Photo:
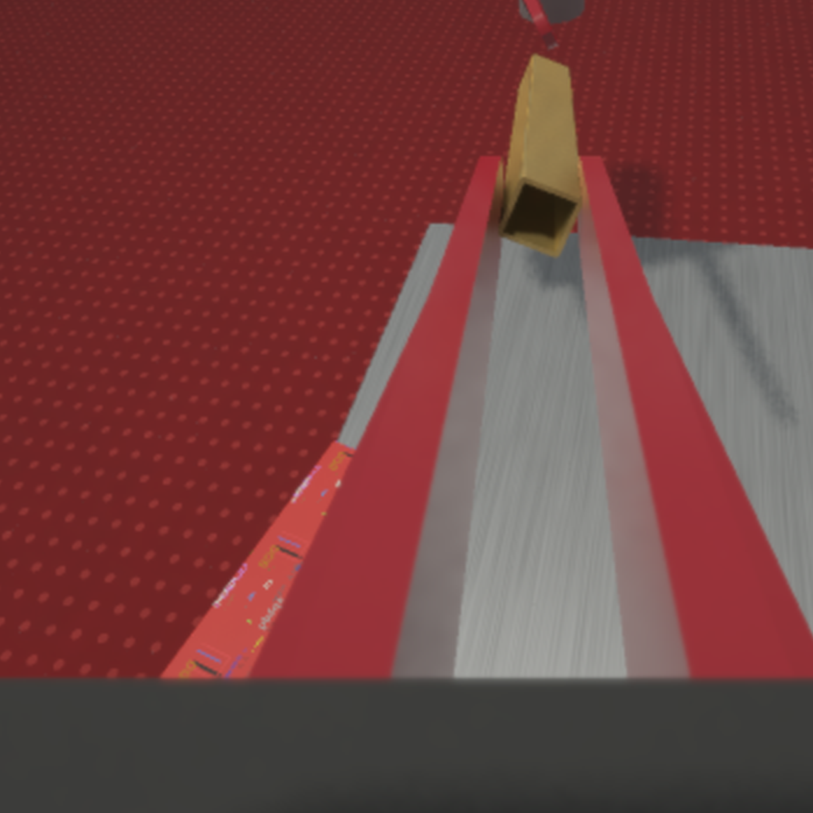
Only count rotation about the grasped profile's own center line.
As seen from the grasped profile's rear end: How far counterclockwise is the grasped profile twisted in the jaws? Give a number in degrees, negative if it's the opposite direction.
-22
